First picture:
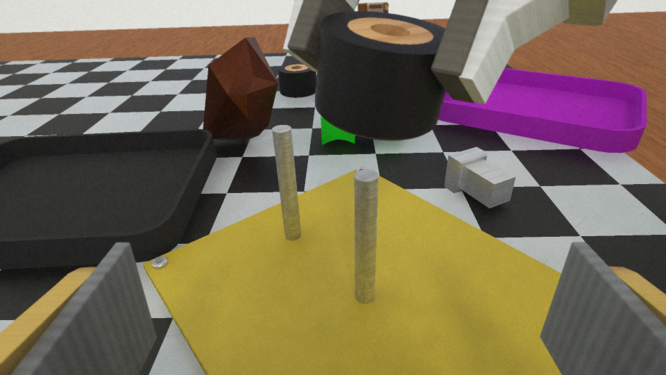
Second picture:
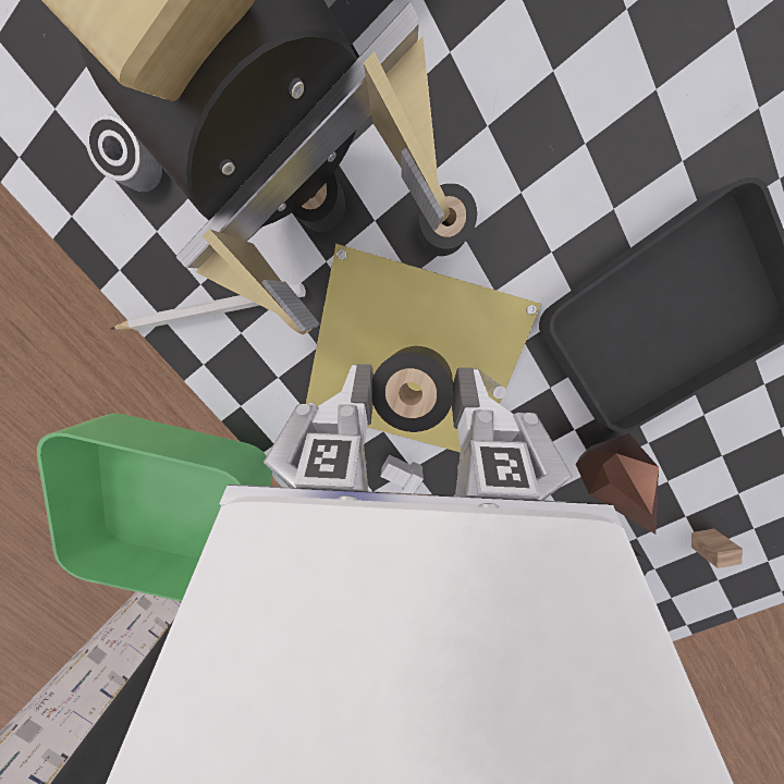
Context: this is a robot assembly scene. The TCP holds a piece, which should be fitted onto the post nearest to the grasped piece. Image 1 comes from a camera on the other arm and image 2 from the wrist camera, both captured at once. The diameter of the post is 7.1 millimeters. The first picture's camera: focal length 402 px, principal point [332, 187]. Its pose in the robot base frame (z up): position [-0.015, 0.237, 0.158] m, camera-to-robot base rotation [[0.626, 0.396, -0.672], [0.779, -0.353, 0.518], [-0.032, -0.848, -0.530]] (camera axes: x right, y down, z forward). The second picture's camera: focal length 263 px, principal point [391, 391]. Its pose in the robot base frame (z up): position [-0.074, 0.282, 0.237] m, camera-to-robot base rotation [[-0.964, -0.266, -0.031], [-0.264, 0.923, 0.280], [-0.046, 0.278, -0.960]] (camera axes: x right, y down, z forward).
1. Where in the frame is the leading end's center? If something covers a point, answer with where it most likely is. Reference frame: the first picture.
[375, 110]

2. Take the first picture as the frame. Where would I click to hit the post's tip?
[366, 175]

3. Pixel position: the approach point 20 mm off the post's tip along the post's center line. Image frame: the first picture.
[367, 110]

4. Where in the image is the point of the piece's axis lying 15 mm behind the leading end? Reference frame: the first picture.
[385, 54]

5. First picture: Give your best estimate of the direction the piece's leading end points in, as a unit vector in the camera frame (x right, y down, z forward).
[-0.10, 0.80, 0.60]

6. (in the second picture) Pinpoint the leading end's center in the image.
[416, 380]

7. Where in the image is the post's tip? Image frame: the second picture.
[418, 369]

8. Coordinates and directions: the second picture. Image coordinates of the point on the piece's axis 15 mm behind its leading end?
[412, 389]

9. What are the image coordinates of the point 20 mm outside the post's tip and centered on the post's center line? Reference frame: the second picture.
[420, 378]

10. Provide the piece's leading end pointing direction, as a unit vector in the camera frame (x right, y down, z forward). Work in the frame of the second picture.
[0.20, -0.28, 0.94]

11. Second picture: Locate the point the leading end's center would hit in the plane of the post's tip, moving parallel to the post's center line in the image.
[415, 372]

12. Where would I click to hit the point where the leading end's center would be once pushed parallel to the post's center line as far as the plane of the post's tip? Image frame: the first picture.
[373, 175]

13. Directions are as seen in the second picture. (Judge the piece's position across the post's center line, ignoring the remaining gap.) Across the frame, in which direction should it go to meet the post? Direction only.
right

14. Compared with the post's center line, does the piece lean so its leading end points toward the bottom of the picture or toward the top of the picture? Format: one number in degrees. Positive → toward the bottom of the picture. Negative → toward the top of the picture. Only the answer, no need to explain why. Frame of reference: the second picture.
-1

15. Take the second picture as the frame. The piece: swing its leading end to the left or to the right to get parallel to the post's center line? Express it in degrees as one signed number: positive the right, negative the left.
-9
